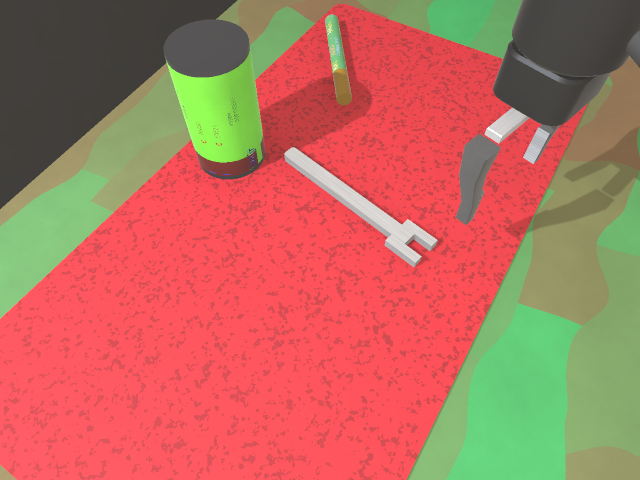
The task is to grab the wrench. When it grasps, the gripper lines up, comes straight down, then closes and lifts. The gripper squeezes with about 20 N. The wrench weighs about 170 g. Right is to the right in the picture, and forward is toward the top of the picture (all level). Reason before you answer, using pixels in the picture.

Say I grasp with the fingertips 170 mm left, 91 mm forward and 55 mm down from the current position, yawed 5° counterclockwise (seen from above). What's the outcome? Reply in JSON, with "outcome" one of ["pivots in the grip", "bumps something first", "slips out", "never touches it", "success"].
Open fingertips: (258, 173) and (314, 129)
Their height above the table: 7 mm
Way in: the body of the gripper hits the can at (237, 60).
Answer: {"outcome": "bumps something first"}
